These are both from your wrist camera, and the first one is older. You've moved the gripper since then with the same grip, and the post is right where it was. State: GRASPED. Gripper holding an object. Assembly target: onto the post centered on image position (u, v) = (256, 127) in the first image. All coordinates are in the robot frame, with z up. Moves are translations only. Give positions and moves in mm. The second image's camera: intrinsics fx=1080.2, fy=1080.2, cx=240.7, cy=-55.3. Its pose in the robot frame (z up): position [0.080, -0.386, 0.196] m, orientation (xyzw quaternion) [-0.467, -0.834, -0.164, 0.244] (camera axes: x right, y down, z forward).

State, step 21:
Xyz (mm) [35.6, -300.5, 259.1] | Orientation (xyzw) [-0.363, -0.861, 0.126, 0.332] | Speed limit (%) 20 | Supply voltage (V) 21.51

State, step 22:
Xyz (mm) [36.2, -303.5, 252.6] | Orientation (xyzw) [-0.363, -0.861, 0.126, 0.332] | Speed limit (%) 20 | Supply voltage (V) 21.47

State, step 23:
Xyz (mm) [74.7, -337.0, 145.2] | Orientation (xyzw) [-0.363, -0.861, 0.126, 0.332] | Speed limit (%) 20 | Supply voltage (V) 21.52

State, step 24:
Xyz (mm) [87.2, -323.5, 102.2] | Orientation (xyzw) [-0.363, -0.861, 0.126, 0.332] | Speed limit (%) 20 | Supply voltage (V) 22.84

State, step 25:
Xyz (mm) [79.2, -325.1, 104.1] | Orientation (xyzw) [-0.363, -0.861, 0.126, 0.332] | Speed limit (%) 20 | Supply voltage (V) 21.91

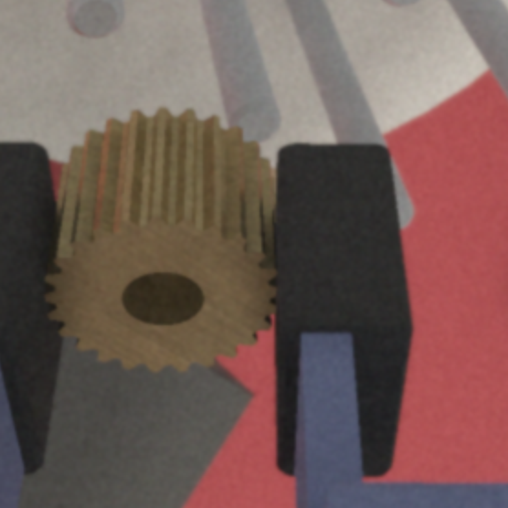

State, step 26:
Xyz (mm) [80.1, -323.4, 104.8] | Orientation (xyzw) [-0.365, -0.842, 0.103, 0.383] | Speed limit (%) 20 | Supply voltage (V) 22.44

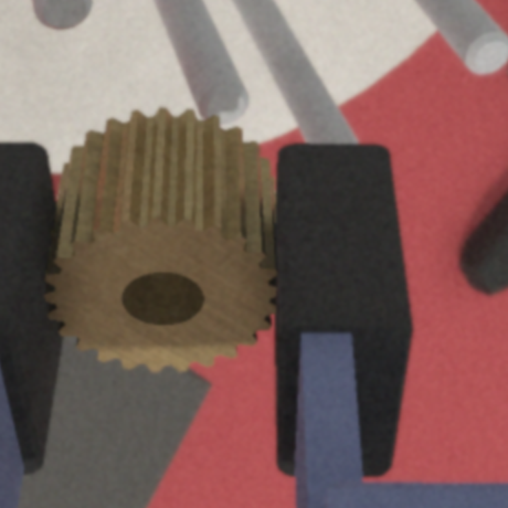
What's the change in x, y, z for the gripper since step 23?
[5.4, 13.6, -40.4]

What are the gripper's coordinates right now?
[80.1, -323.4, 104.8]

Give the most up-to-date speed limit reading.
20%

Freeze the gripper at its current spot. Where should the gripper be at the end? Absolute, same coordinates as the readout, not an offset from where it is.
[80.1, -323.4, 104.8]
